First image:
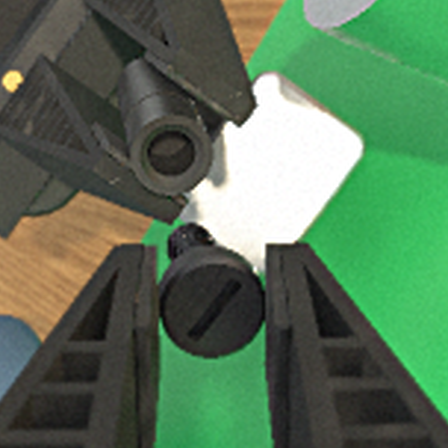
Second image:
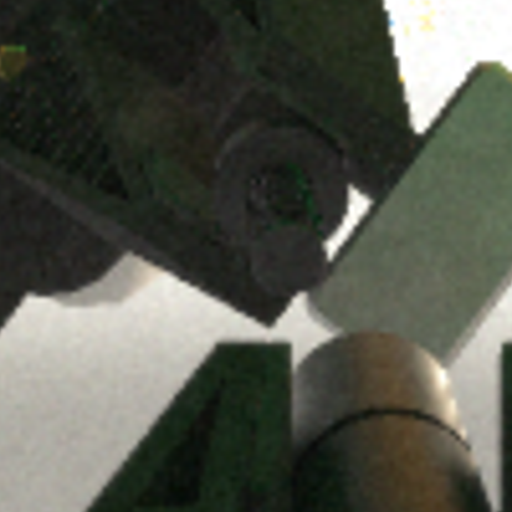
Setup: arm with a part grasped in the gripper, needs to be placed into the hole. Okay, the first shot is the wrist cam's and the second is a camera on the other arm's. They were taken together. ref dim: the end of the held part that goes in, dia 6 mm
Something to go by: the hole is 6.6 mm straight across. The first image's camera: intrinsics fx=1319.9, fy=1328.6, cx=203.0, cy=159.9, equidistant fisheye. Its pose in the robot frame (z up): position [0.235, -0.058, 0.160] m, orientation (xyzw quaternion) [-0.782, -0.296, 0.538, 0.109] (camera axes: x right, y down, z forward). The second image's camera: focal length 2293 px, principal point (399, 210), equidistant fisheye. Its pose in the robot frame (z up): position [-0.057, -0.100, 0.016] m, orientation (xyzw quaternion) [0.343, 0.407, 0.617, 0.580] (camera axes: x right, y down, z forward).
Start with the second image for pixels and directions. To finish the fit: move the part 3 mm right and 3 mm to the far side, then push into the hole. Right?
Yes. It's already straight, so go ahead.
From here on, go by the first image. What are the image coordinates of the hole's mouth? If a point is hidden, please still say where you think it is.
(172, 155)
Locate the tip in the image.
(190, 245)
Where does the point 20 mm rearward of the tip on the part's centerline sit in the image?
(211, 303)
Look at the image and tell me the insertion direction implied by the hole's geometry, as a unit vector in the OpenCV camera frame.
[-0.11, -0.26, 0.96]
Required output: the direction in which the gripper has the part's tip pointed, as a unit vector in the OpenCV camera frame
[-0.12, -0.24, 0.96]
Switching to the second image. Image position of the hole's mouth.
(366, 413)
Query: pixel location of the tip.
(288, 260)
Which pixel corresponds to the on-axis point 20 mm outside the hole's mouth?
(342, 314)
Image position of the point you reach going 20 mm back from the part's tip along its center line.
(280, 187)
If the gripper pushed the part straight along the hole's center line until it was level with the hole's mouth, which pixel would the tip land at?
(309, 375)
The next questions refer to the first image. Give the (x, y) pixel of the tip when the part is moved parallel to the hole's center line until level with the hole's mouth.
(172, 187)
